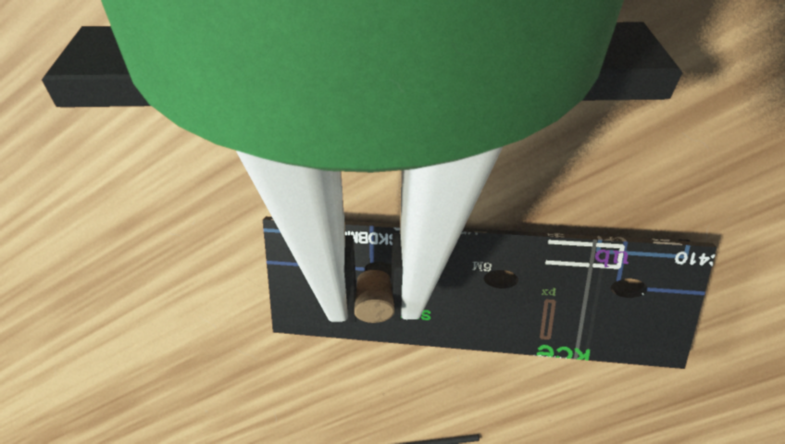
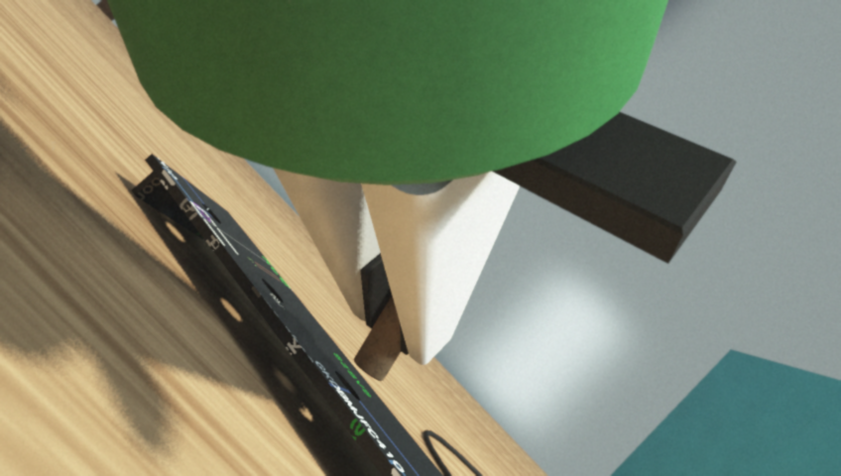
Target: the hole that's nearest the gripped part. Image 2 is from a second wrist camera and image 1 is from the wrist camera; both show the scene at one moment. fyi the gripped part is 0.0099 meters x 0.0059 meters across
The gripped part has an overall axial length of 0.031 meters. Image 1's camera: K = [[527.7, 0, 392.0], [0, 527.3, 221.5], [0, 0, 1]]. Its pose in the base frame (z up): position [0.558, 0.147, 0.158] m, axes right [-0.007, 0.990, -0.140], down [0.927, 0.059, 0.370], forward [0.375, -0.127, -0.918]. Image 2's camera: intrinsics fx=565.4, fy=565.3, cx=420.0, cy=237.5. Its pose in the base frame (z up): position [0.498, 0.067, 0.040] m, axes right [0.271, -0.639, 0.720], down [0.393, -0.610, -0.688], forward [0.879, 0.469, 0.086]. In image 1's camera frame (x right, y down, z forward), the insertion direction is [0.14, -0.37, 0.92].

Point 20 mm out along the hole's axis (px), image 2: (404, 330)
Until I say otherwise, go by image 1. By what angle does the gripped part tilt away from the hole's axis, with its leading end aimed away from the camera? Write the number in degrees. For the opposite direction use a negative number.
15.7
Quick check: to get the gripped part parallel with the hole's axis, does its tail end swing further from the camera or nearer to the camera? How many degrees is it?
Further, 15.7°
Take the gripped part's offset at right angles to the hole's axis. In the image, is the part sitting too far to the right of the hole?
No
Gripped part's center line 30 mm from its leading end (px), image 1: (374, 310)
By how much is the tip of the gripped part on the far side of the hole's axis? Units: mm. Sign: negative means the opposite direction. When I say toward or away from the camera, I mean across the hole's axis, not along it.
0.0
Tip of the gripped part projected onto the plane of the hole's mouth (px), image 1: (377, 269)
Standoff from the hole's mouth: 6.3 mm
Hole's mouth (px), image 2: (347, 385)
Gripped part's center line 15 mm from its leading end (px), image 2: (398, 320)
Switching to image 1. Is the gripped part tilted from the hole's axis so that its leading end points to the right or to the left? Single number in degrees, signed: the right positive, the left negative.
-5.6
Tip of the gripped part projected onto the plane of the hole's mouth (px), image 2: (349, 388)
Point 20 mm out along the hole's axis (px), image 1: (368, 303)
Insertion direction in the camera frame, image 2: [-0.72, 0.69, -0.09]
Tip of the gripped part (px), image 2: (367, 370)
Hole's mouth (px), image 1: (380, 270)
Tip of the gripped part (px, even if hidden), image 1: (373, 279)
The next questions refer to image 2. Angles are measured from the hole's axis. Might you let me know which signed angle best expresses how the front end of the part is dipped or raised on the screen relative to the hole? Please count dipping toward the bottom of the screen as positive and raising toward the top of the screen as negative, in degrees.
+14.4°
